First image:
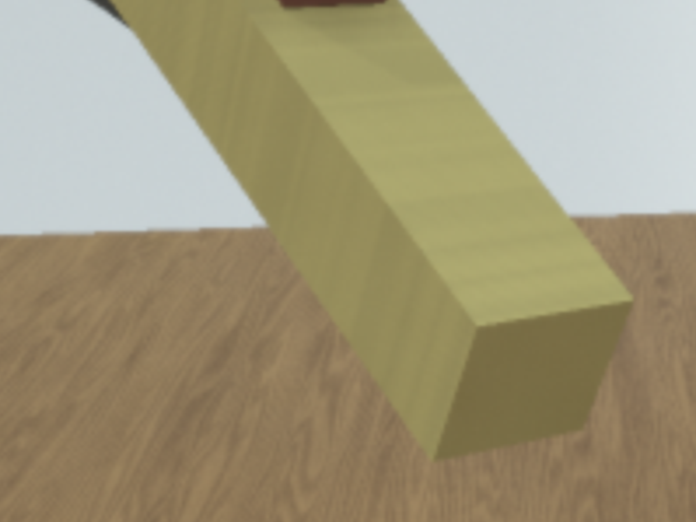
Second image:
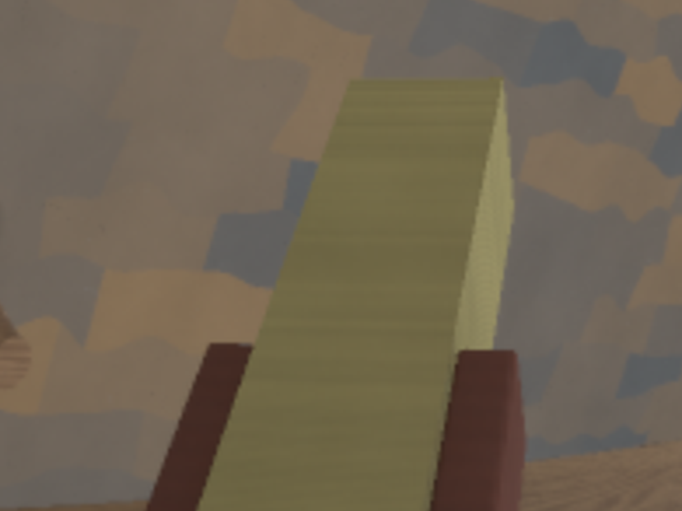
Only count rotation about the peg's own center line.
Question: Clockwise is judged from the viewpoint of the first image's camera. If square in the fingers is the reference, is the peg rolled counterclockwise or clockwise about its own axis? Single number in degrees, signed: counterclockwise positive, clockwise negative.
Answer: 0

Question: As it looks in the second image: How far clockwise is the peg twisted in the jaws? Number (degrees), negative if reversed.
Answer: 0

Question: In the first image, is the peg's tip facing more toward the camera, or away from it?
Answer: Toward
